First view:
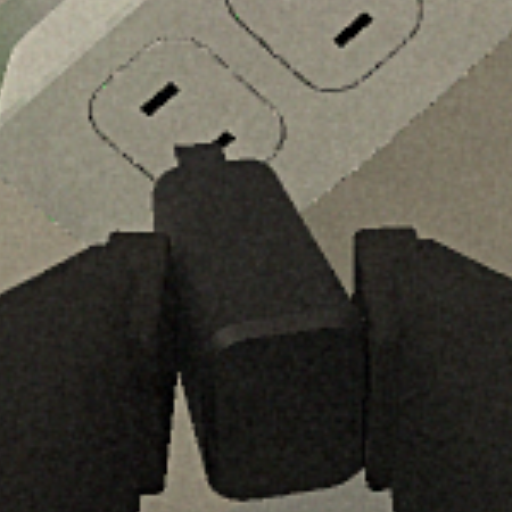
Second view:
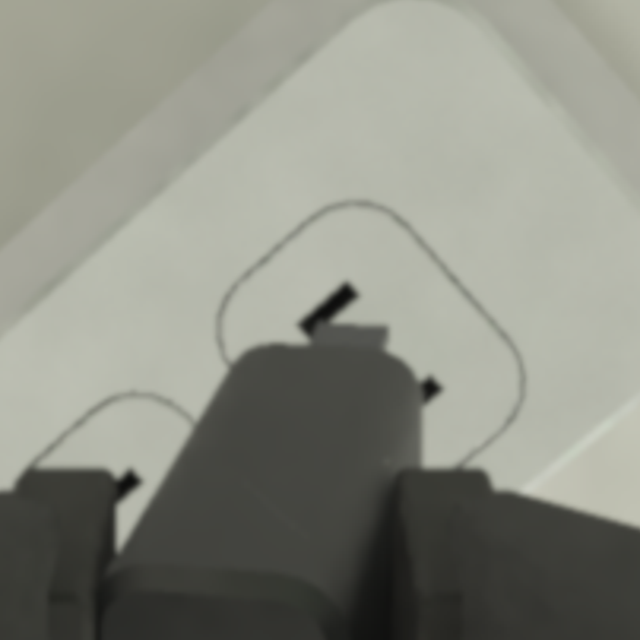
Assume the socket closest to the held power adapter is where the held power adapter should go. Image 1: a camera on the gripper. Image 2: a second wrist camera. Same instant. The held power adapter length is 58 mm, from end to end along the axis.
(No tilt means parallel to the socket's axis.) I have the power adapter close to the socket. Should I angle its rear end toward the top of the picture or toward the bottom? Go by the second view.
Top
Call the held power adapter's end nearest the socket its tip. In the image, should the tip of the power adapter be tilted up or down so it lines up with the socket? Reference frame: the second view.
down
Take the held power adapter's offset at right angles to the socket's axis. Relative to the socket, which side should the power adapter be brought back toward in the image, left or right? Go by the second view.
Right
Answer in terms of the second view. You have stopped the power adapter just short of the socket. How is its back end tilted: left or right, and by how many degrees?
Left, 6°
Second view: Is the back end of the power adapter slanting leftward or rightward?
It slants leftward.
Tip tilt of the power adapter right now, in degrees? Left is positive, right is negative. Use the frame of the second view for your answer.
-6°
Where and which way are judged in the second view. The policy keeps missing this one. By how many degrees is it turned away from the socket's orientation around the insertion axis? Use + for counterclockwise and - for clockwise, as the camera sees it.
-42°
